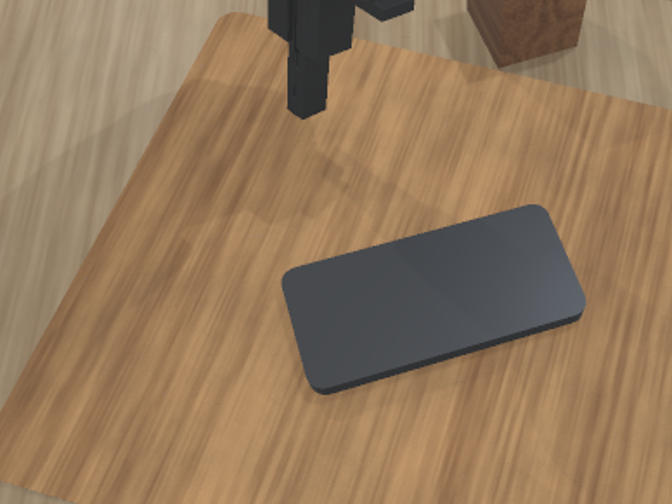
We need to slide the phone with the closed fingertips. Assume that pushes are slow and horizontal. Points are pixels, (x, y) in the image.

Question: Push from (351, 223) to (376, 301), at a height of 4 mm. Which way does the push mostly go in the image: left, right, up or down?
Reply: down

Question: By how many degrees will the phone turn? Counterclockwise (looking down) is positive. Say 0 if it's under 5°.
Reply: 22
